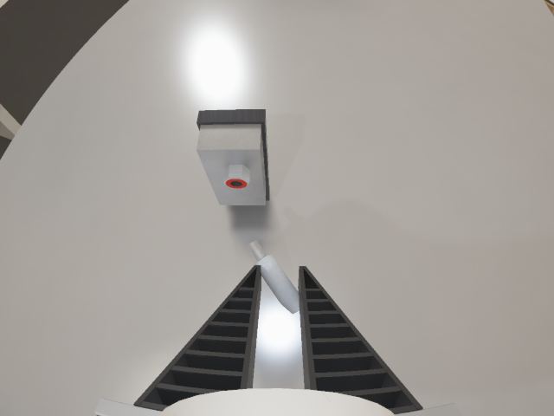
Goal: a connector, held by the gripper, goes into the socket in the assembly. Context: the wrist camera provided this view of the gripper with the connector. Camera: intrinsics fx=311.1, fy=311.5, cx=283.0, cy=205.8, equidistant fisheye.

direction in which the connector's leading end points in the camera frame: [-0.56, -0.75, 0.36]
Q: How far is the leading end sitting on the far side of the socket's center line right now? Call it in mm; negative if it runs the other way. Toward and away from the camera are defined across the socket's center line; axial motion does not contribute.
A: 7.5
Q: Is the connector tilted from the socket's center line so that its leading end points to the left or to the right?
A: left
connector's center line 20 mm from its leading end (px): [274, 275]
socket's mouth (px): [236, 183]
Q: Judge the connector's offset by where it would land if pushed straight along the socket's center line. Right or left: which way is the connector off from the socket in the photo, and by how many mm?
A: Right, 9.1 mm
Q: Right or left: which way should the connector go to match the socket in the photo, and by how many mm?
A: Left, 9.1 mm
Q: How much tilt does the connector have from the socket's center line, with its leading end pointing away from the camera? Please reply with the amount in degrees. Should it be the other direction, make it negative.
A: 8
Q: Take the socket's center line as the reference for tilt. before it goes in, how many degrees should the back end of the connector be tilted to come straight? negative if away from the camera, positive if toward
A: -8°
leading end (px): [251, 242]
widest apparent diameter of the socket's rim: 12 px
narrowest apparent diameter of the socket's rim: 5 px
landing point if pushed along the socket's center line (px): [253, 191]
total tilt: 34°
